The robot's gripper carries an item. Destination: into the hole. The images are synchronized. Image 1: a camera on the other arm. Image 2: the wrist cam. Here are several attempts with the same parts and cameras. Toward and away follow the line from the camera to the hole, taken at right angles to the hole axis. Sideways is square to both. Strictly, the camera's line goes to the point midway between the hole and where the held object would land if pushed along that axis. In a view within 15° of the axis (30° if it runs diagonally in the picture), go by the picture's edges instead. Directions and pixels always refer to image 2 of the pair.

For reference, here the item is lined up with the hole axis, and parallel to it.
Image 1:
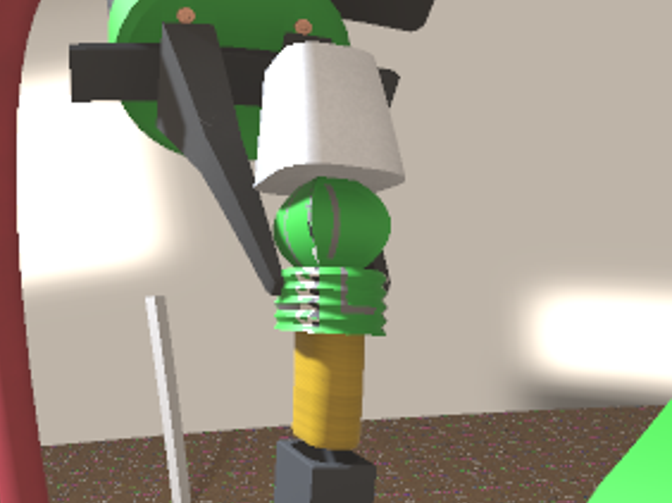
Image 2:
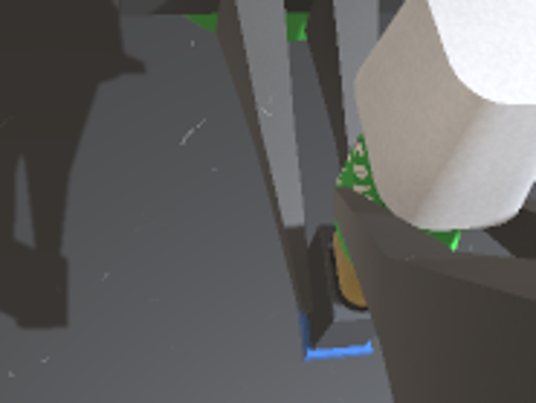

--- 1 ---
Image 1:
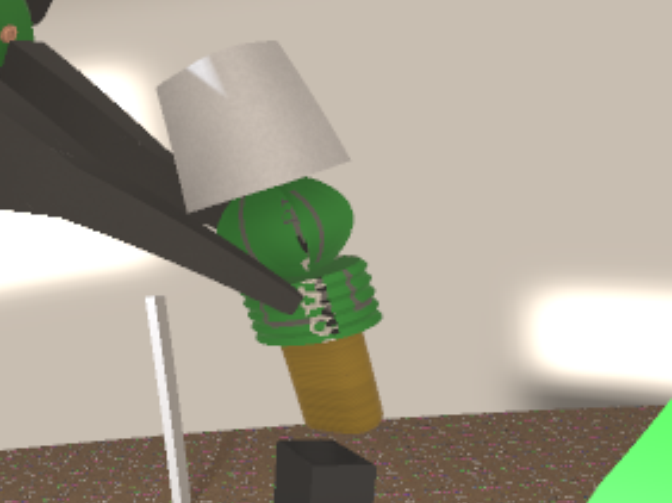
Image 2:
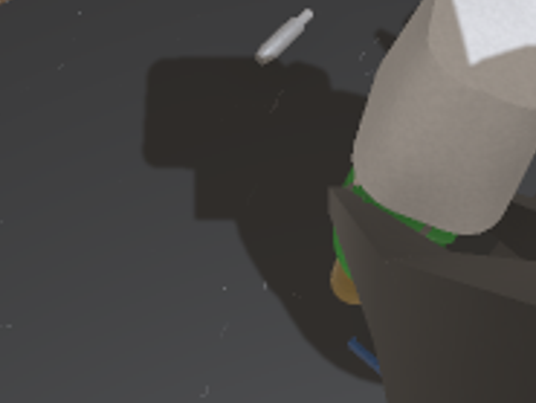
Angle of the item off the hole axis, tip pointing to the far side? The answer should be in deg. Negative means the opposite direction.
13

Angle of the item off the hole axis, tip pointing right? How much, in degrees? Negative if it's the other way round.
-19

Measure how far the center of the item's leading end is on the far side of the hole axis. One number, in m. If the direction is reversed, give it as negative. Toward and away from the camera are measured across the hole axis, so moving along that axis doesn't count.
0.0013

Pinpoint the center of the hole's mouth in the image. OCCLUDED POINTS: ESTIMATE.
(403, 276)

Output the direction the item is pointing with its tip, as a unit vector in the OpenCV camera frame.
[0.00, 0.52, 0.85]

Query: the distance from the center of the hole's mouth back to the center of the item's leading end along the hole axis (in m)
0.0052

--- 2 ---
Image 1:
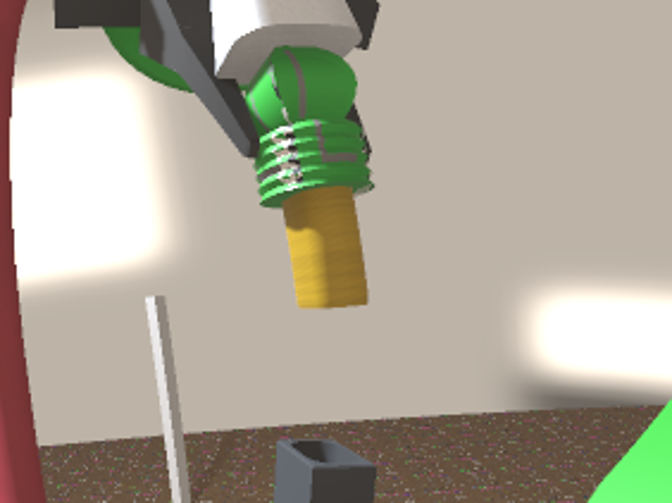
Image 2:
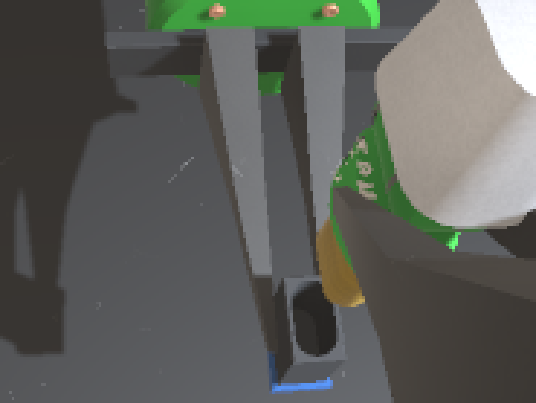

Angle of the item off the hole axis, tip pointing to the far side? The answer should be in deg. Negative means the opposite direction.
-5

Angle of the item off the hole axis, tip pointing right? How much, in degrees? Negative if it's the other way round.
-7

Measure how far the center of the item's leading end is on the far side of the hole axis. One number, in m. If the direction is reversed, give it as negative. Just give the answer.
0.0013

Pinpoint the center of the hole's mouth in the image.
(314, 317)

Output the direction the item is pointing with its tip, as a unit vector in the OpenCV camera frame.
[-0.14, 0.53, 0.84]

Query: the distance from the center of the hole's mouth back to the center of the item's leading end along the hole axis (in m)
0.0287

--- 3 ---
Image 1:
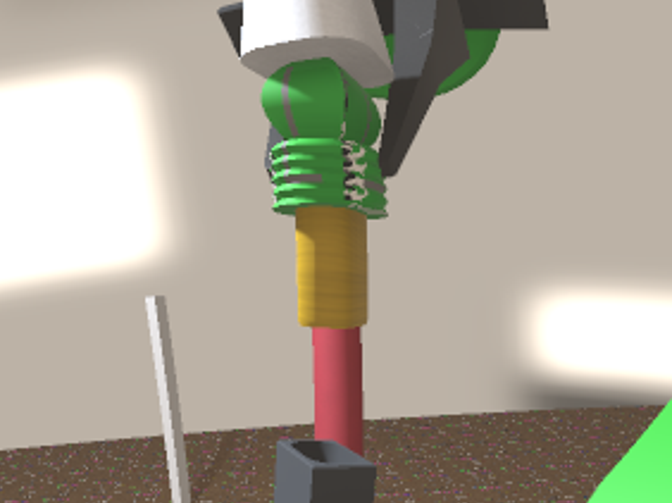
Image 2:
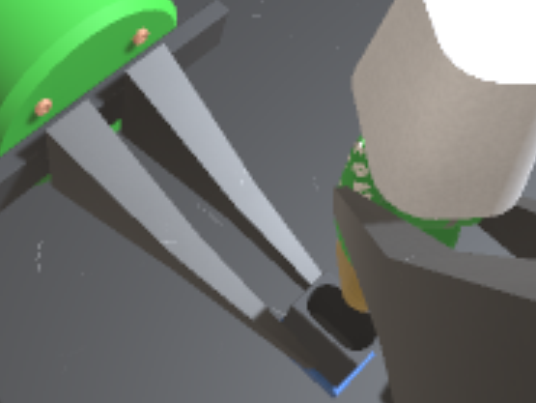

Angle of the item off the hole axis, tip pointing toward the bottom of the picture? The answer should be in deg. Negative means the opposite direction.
3

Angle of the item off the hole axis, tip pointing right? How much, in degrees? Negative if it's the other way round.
1

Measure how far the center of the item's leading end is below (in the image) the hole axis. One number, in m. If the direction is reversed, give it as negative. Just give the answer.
-0.0018

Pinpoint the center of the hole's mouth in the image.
(342, 317)

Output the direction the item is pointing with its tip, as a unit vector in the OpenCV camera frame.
[0.01, 0.57, 0.82]

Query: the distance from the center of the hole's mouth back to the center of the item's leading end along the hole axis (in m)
0.0252

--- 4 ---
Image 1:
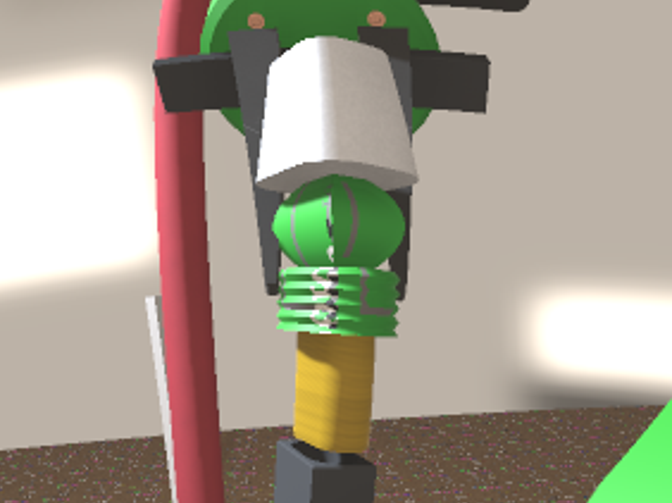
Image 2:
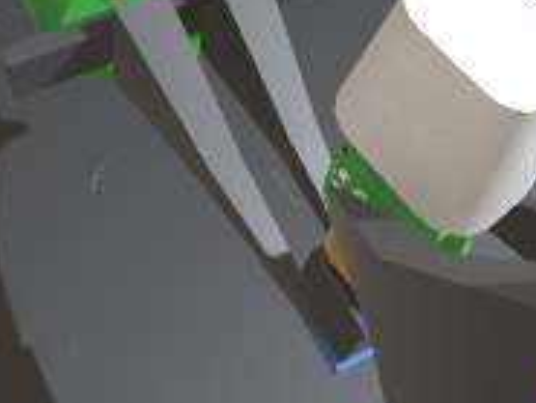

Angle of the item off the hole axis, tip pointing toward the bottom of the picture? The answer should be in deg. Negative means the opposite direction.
0

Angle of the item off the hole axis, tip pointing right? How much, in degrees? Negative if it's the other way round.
1

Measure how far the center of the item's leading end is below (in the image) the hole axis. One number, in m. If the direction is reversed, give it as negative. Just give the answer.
-0.0024

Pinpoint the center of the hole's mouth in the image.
(364, 278)

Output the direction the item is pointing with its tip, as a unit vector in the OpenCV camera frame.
[0.02, 0.52, 0.85]

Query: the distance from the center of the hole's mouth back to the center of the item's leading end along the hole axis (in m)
0.0025

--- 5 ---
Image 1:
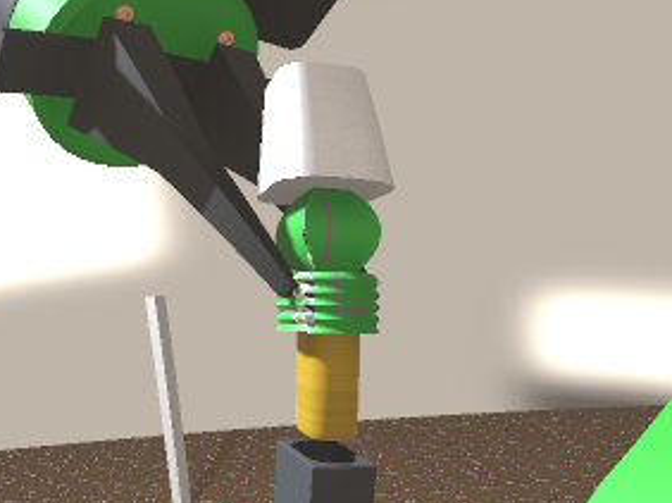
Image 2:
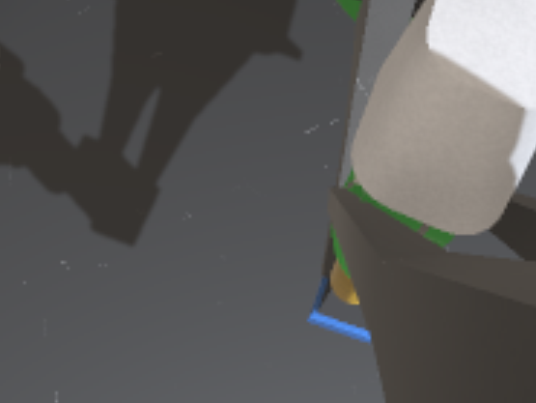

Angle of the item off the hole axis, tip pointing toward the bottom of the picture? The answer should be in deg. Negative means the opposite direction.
-1

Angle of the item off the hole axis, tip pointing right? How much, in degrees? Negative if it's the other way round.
0

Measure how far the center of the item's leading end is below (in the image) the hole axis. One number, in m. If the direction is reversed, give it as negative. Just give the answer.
0.0058

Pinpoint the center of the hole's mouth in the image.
(380, 243)

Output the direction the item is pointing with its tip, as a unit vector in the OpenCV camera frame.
[0.00, 0.52, 0.85]

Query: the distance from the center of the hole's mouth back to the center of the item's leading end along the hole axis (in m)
0.0023
